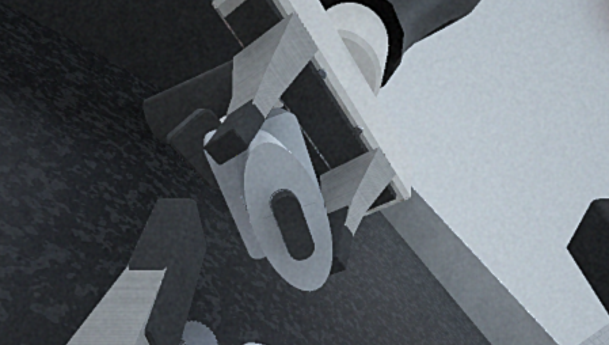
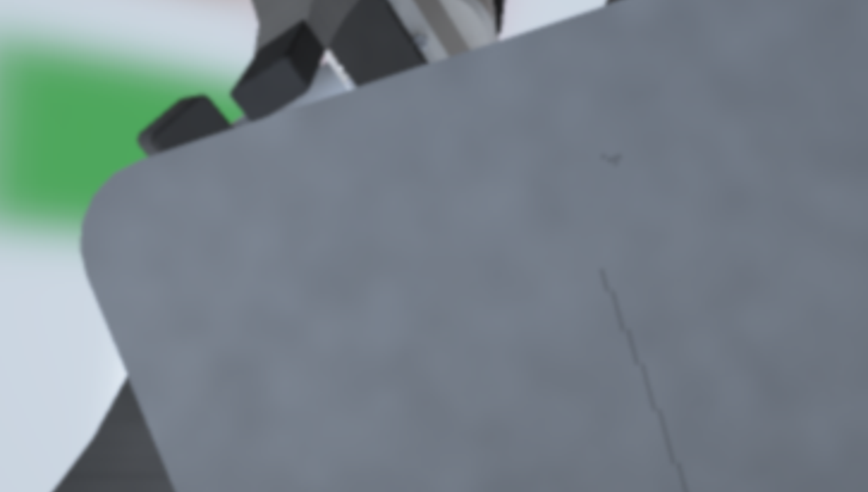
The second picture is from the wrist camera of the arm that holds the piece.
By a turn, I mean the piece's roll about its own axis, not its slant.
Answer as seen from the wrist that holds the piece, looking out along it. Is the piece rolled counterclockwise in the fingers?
yes

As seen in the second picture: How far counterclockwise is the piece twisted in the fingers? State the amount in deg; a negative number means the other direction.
18

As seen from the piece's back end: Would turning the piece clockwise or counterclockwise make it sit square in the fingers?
clockwise

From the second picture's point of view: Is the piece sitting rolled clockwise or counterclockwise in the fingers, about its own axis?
counterclockwise
